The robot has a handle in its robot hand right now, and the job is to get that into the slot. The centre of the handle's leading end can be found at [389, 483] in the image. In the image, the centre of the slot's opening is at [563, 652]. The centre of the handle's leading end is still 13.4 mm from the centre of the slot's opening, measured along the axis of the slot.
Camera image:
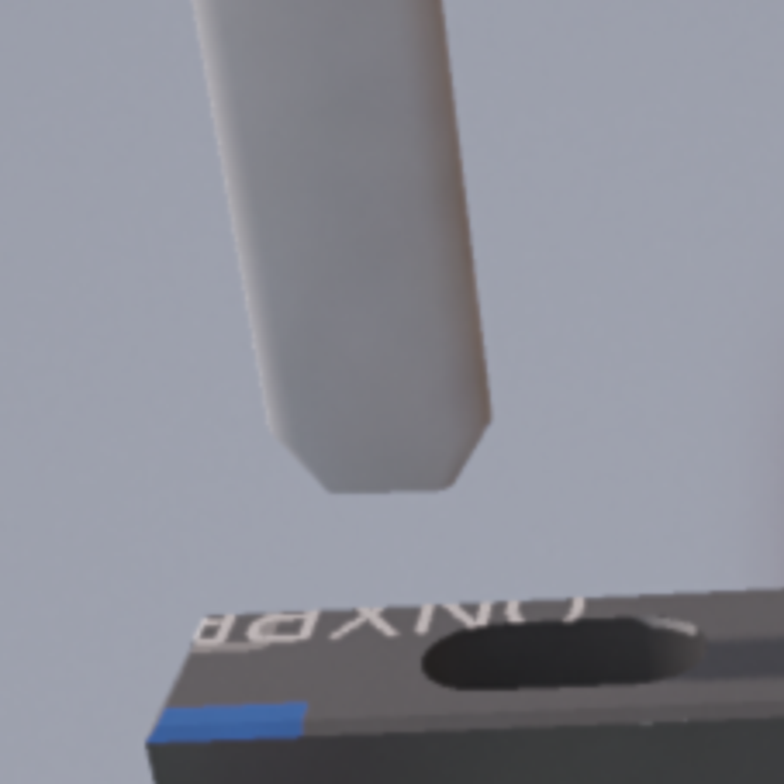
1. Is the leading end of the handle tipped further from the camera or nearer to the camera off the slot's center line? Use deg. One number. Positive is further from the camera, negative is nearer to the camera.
0
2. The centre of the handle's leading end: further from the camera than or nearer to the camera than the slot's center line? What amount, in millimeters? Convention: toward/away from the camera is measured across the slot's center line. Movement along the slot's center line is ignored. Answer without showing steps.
nearer, 0.2 mm
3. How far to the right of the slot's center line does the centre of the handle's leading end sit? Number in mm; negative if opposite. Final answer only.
-9.6
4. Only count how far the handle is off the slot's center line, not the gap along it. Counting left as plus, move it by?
-9.6 mm
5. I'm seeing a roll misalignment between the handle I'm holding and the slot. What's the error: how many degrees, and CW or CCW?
5° CW
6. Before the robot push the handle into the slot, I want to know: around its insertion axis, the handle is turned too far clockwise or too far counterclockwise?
Too far clockwise
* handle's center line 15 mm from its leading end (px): [354, 247]
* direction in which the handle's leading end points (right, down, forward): [0.10, 0.84, 0.54]
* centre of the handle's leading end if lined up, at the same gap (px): [542, 462]
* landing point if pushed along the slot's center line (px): [417, 673]
